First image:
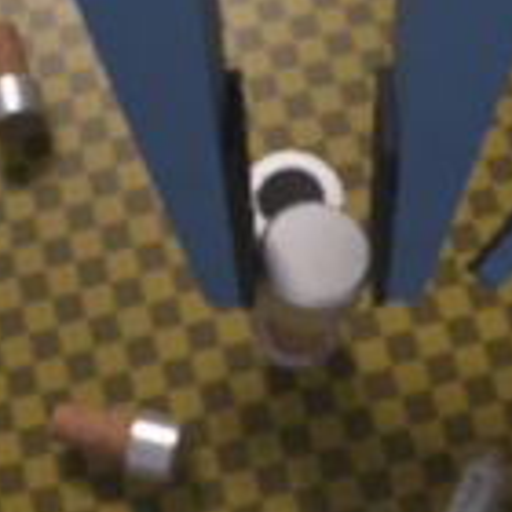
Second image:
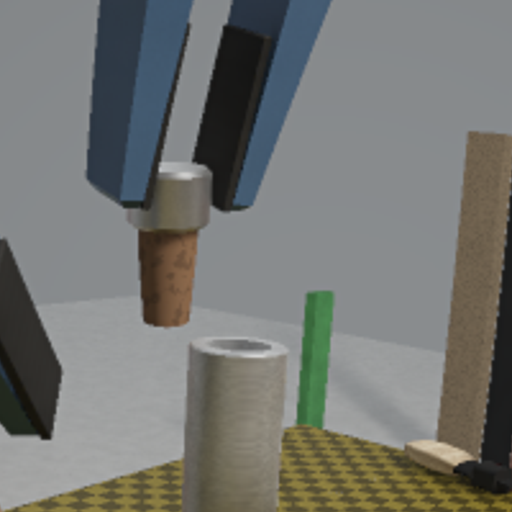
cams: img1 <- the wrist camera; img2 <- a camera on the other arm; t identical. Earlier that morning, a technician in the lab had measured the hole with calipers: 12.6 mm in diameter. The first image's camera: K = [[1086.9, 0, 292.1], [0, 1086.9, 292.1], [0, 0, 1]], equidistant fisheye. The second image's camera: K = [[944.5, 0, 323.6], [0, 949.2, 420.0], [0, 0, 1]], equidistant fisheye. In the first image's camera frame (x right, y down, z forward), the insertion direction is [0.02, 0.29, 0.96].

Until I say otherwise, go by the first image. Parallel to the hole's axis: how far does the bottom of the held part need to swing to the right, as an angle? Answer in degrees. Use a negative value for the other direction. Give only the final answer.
6.7

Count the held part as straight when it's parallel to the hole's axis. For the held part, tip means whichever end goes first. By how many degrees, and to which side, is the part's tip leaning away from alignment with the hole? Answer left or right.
6.7 degrees, left

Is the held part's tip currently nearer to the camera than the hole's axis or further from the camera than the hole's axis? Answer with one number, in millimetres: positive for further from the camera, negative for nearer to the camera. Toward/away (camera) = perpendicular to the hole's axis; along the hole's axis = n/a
-25

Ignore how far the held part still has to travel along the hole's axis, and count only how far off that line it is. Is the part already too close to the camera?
Yes

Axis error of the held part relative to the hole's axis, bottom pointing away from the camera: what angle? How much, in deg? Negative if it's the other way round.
-6.1

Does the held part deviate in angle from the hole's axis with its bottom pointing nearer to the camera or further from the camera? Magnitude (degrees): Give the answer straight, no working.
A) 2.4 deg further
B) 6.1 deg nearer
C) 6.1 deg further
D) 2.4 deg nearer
B

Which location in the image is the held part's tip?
[295, 331]

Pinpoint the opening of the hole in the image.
[290, 198]

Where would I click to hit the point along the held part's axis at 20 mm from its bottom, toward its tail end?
[307, 284]

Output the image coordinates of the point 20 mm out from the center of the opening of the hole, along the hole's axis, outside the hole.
[288, 152]

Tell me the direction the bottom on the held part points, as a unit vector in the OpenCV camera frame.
[-0.09, 0.39, 0.91]

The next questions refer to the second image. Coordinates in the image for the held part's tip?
[166, 320]

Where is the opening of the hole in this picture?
[238, 345]

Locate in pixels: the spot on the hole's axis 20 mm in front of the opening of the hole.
[246, 240]

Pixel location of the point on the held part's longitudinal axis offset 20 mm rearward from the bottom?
[168, 226]

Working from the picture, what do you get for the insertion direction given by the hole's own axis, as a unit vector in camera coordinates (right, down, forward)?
[-0.08, 0.96, 0.25]

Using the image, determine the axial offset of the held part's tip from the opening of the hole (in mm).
1 mm

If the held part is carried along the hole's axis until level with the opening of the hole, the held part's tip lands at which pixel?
[165, 324]

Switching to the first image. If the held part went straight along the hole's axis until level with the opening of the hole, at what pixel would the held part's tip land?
[295, 332]
